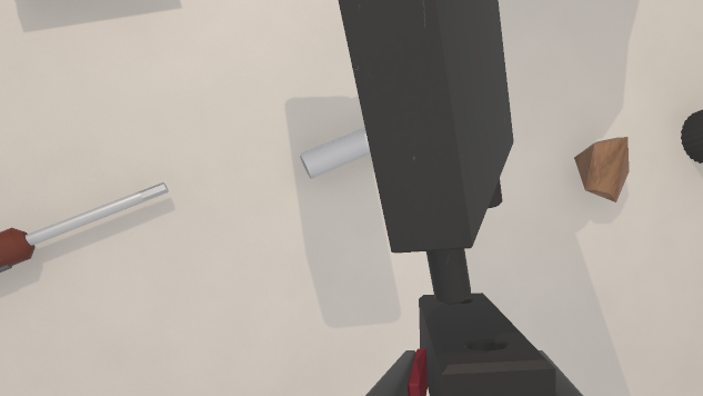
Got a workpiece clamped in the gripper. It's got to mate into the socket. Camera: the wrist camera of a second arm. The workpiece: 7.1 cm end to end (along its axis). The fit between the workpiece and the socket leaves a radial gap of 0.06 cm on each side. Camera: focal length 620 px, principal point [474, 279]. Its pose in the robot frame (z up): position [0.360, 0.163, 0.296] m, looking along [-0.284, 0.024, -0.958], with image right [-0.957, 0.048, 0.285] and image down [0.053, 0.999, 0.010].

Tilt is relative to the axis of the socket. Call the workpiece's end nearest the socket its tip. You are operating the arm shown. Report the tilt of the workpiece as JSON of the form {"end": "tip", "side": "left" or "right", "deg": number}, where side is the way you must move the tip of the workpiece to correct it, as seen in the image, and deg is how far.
{"end": "tip", "side": "left", "deg": 7}
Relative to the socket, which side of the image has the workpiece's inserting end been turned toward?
Right
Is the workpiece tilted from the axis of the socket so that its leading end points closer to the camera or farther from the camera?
Farther
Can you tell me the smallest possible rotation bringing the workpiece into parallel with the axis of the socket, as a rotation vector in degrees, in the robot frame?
[15, -1, -12]
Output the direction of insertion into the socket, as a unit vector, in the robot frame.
[0.00, 0.99, -0.12]
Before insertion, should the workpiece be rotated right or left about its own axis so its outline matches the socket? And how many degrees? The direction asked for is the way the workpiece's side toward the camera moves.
Right, 18 deg
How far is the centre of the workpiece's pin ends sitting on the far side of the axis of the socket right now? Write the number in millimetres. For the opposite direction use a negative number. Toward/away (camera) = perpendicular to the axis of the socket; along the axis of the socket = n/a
-7.0
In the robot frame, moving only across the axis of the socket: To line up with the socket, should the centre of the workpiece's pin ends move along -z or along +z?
-z
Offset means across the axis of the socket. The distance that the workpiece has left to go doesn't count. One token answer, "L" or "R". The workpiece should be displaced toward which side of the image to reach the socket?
L
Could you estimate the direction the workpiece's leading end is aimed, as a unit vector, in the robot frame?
[-0.20, 0.91, -0.36]
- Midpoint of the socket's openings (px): [469, 319]
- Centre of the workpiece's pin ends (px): [474, 243]
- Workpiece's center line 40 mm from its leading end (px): [443, 36]
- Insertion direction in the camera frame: [0.01, 0.99, 0.14]
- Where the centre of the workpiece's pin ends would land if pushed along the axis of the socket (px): [475, 325]
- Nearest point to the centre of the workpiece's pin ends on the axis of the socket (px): [468, 240]
